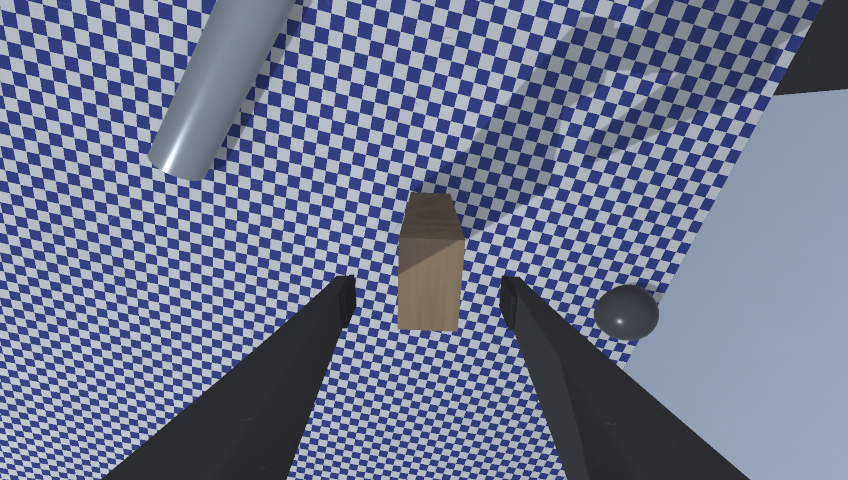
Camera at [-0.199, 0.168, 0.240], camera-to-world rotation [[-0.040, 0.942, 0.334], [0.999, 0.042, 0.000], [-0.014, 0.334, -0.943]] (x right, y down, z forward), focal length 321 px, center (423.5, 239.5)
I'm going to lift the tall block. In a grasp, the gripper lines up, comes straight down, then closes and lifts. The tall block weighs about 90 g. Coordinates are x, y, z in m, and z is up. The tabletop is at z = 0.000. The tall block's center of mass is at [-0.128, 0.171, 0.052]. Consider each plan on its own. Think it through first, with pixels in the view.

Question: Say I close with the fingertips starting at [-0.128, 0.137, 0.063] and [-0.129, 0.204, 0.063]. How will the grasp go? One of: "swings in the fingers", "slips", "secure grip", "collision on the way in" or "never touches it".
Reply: Open fingertips: [372, 251] and [485, 255]
Their height above the table: 0.063 m
Way in: clear.
The fingers overlap it by 0.041 m from their tips.
Width at the pads: 0.029 m
Once gripped, the pads press on it head-on.
Weight: about 90 g
Center of mass: [429, 247], 0.001 m horizontally from the middle of where it's gripped
The pads can hold that.
Answer: secure grip

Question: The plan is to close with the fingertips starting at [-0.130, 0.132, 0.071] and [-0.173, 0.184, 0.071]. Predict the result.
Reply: Open fingertips: [361, 252] and [457, 180]
Their height above the table: 0.071 m
Way in: clear.
The fingers overlap it by 0.034 m from their tips.
They meet a corner or a slope.
That's too steep for friction to hold.
Answer: It slips out as the fingers close.

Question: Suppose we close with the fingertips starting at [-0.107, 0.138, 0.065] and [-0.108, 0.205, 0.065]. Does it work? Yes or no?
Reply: Open fingertips: [373, 283] and [483, 287]
Their height above the table: 0.065 m
Way in: clear.
The fingers overlap it by 0.040 m from their tips.
Width at the pads: 0.029 m
Once gripped, the pads press on it head-on.
Weight: about 90 g
Center of mass: [429, 247], 0.021 m horizontally from the middle of where it's gripped
The pads can hold that.
Answer: Yes

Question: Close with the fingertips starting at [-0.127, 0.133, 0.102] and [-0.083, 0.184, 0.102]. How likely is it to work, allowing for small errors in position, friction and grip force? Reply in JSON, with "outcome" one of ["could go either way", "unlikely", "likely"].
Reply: Open fingertips: [350, 283] and [449, 362]
Their height above the table: 0.102 m
Way in: clear.
The fingers overlap it by 0.003 m from their tips.
They meet a corner or a slope.
That's too steep for friction to hold.
Answer: {"outcome": "unlikely"}

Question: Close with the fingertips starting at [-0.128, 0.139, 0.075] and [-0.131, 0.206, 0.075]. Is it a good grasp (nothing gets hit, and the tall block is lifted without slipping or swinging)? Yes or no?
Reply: Open fingertips: [372, 259] and [492, 260]
Their height above the table: 0.075 m
Way in: clear.
The fingers overlap it by 0.030 m from their tips.
Width at the pads: 0.029 m
Once gripped, the pads press on it head-on.
Weight: about 90 g
Center of mass: [429, 247], 0.001 m horizontally from the middle of where it's gripped
The pads can hold that.
Answer: Yes

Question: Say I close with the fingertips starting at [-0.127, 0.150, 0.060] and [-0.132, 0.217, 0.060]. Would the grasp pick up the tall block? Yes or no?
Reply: Open fingertips: [394, 252] and [506, 248]
Their height above the table: 0.060 m
Way in: clear.
The fingers overlap it by 0.045 m from their tips.
Width at the pads: 0.033 m
Once gripped, the pads press on it head-on.
Weight: about 90 g
Center of mass: [429, 247], 0.001 m horizontally from the middle of where it's gripped
The pads can hold that.
Answer: Yes
